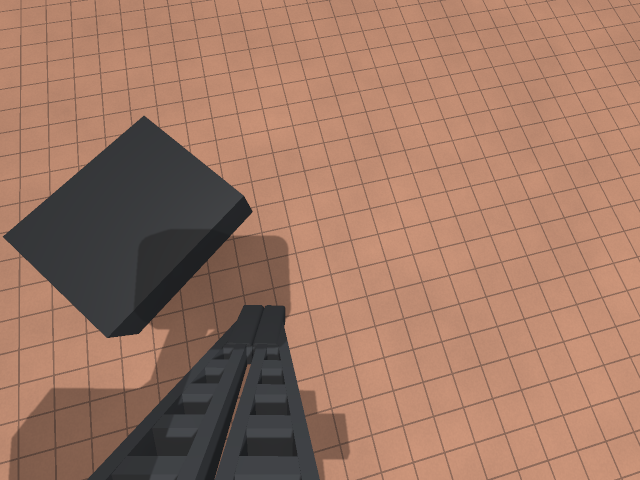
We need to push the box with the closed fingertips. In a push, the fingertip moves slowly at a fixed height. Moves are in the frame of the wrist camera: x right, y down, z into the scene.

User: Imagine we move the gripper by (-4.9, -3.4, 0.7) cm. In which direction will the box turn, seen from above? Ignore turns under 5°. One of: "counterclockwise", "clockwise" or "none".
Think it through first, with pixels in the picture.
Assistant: The push goes from (264, 313) to (155, 231).
In the picture, it goes mostly left.
The center of mass is at (141, 222).
The push's line passes through the center of mass.
Pushing left, through the center of mass, slides it with almost no turn.
Answer: none
